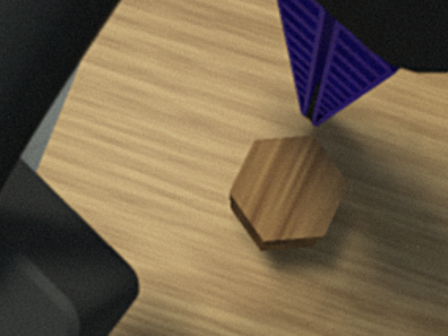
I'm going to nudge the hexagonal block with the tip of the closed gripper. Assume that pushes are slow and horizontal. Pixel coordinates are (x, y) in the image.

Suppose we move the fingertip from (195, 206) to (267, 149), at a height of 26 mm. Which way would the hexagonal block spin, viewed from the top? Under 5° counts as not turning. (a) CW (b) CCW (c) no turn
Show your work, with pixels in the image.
In the image, it goes mostly right.
The center of mass is at (285, 196). Projected to the push's height, it's at (287, 190).
The push's line passes above the center of mass.
Pushing right, above the center of mass, turns it clockwise.
Answer: a
